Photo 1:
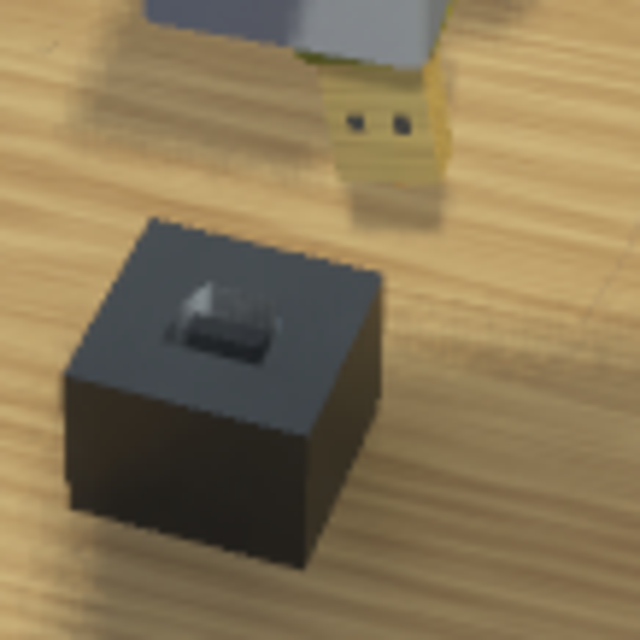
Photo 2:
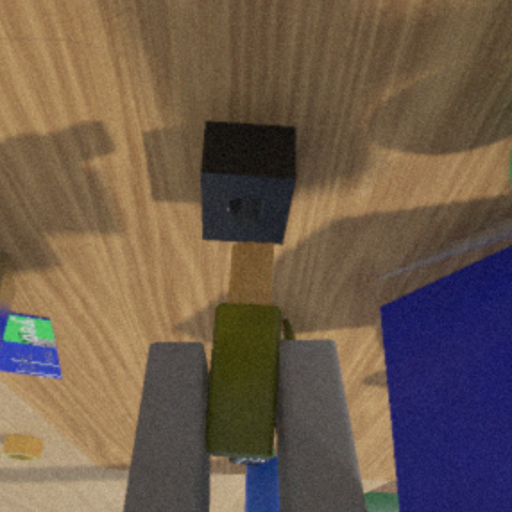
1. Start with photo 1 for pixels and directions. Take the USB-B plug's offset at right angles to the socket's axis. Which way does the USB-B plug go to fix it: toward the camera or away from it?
Away from the camera, 6 mm.

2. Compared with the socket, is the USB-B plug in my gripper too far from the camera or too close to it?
It's too close to the camera.

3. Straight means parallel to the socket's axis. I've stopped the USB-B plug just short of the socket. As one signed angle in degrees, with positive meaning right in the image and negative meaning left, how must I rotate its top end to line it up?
10°

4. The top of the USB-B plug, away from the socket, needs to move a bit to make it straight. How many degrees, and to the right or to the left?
10° to the right

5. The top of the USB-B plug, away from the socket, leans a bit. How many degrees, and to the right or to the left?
10° to the left

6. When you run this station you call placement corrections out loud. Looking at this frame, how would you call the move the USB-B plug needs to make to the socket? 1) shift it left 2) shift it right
1

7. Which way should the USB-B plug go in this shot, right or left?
It should go left.

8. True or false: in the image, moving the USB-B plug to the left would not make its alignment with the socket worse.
True
